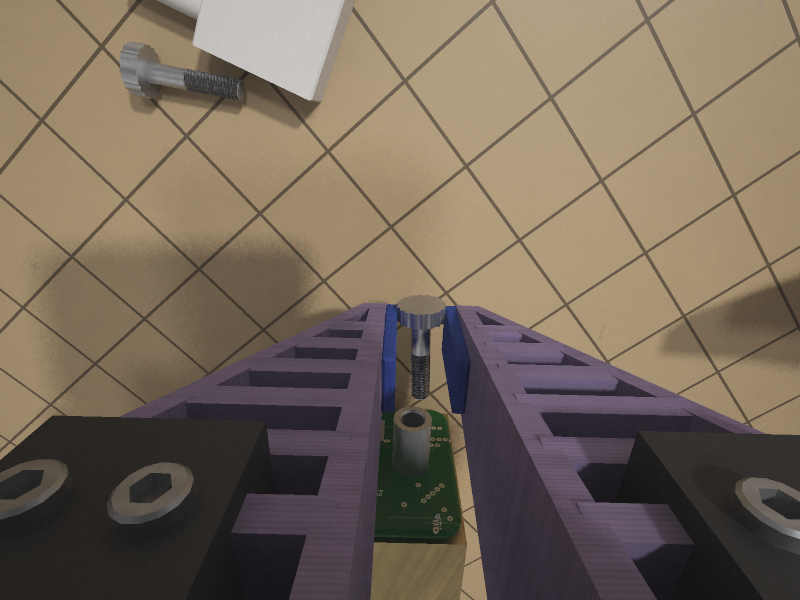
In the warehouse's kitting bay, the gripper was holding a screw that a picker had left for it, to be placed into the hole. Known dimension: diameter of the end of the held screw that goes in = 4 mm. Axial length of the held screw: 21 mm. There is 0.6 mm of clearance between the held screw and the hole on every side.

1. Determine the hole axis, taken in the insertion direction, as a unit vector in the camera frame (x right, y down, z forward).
[-0.03, 0.92, 0.40]

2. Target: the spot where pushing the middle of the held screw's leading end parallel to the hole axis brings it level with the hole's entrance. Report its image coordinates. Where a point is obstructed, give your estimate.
(418,427)

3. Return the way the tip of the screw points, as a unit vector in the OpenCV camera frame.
[0.01, 0.92, 0.40]

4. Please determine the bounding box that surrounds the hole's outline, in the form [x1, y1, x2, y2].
[401, 411, 424, 426]

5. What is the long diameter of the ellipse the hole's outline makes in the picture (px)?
23

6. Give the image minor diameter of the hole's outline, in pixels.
15

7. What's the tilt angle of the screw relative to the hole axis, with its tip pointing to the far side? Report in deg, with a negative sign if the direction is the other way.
0

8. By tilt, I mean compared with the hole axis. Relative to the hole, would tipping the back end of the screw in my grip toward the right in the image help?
Yes

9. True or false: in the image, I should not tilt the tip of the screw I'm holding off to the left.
False

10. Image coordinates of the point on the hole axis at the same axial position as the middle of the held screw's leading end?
(414,386)

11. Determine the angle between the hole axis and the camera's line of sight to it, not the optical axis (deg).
51

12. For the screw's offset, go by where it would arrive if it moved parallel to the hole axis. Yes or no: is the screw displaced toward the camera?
Yes

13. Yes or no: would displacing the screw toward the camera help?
No

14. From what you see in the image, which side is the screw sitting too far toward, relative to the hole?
The right

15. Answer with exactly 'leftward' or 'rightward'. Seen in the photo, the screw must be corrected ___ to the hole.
leftward

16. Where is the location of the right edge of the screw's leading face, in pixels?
(429,395)

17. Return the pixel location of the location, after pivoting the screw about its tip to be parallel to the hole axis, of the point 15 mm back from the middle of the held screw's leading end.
(423,332)

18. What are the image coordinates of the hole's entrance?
(412,418)

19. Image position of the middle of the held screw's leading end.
(420,394)

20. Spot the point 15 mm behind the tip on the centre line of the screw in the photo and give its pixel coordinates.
(421,332)

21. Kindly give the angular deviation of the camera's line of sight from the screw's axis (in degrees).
54
